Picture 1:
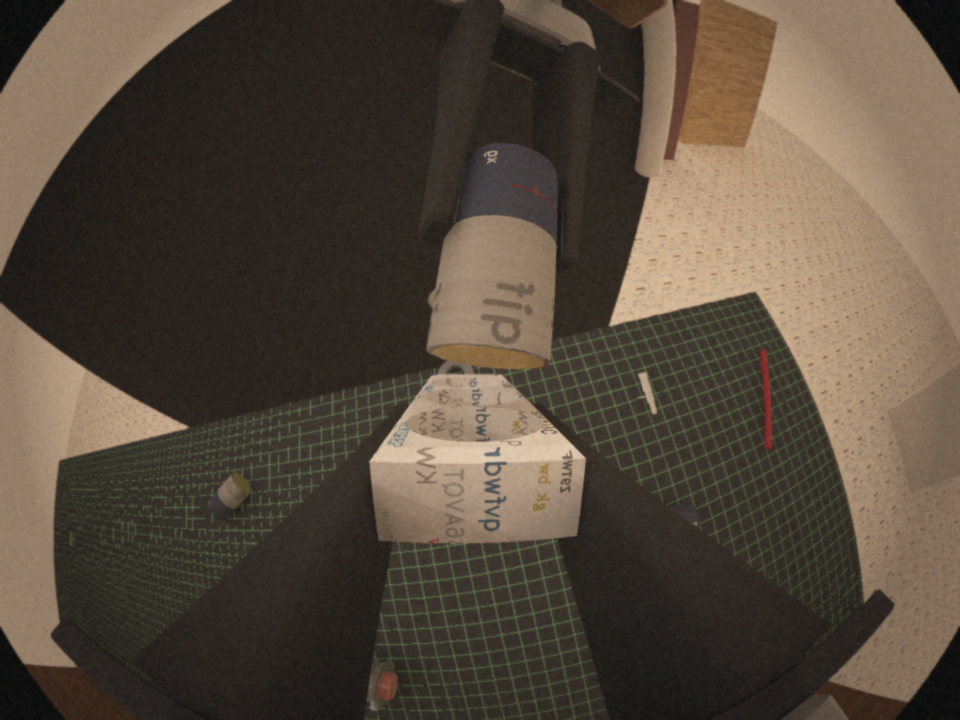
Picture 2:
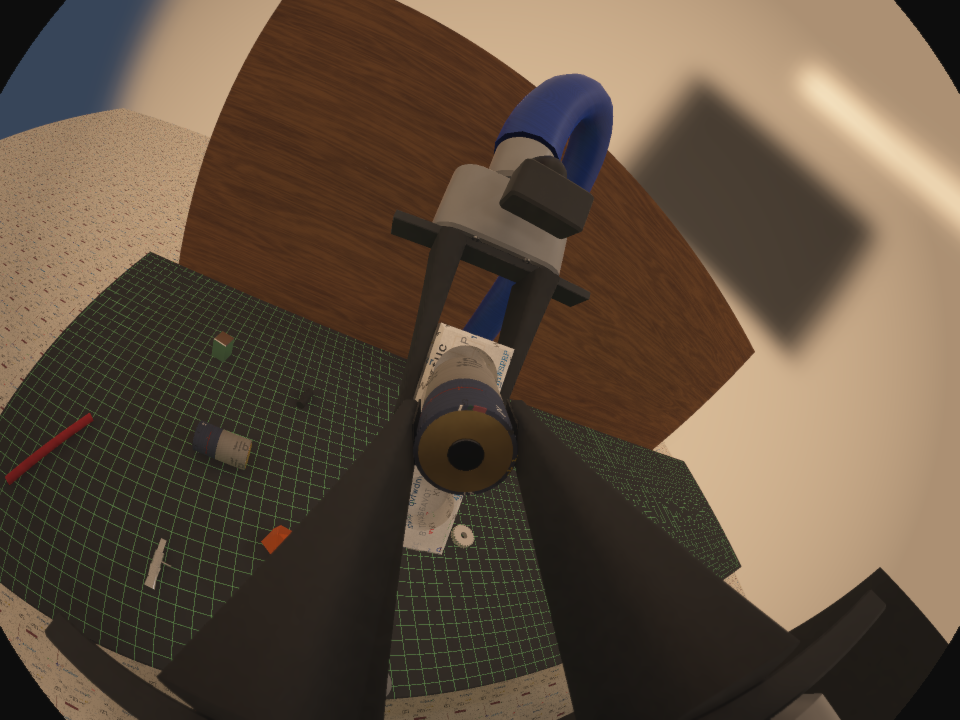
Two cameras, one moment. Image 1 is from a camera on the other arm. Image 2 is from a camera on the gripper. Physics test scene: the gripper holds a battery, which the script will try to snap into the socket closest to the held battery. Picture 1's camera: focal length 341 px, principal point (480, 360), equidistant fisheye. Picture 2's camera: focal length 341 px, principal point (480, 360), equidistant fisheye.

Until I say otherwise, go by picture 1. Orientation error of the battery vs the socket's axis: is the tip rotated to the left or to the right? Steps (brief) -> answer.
Tip at (487, 359)
50 mm back along its center line: (504, 202)
If it were straight, that would be at (488, 182)
The difference has a component of 18.0 px to the right
At about 3.36 px/mm, that's 18.0 / 3.36 = 5.4 mm
Its rear end leans asin(5.4 / 50) = 6° that way, so its tip points to the left
Answer: left
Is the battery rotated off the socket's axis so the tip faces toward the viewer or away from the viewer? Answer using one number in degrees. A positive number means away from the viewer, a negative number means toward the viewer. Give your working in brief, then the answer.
If it were straight, the battery would be seen about 86° from end-on
It's seen about 100° from end-on
Its rear end leans 100 - 86 = 14° away from the viewer, so its tip points toward the viewer
Answer: -14
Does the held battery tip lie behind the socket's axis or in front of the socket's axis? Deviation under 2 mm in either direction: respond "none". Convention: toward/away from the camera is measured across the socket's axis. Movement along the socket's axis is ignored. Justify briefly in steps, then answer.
Picture 1: tip at (487, 359), socket at (474, 421)
Picture 2: tip at (462, 390), socket at (465, 378)
Let g be the gap along the axis, d the offset away from picture 1's camera, and s the offset to the right in picture 1
s ≈ 3.4 mm
In picture 1 it looks 16.4 mm out along the axis: 0.97 g + 0.25 d = 16.4
In picture 2 it looks 5.6 mm across the axis (down is positive): 0.99 d + 0.12 s = 5.6
Solving: g = 15.6 mm, d = 5.2 mm
Answer: behind
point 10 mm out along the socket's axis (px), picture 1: (474, 382)
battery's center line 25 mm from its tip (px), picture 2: (463, 410)
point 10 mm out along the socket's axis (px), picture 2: (469, 381)
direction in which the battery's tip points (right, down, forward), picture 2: [-0.07, -0.24, 0.97]
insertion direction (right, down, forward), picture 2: [-0.26, -0.07, 0.96]
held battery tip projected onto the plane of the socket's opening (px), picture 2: (455, 385)
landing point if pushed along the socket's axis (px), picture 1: (487, 416)
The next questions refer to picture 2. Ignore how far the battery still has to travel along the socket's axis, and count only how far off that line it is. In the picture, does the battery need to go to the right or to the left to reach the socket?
It needs to go to the right.
